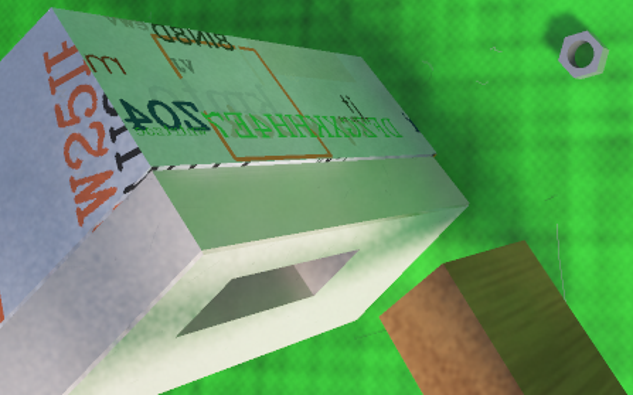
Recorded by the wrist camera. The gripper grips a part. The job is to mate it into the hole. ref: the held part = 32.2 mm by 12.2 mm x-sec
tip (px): (460, 273)
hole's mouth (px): (277, 288)
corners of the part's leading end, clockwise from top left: (378, 316), (442, 263), (524, 239), (474, 282)
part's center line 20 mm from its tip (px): (528, 383)
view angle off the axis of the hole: 72 degrees
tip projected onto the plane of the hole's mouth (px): (388, 177)
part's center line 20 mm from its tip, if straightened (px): (537, 376)

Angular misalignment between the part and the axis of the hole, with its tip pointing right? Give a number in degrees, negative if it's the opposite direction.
+4

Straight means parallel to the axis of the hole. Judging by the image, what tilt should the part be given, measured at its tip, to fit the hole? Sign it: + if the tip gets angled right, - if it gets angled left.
-4°

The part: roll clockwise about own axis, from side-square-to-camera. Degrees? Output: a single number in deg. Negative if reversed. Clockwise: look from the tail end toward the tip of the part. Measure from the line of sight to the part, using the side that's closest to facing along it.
-25

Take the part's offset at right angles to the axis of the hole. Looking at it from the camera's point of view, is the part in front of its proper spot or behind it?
front

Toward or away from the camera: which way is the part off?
Toward the camera

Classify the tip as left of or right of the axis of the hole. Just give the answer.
right

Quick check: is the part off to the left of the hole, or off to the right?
It's off to the right.
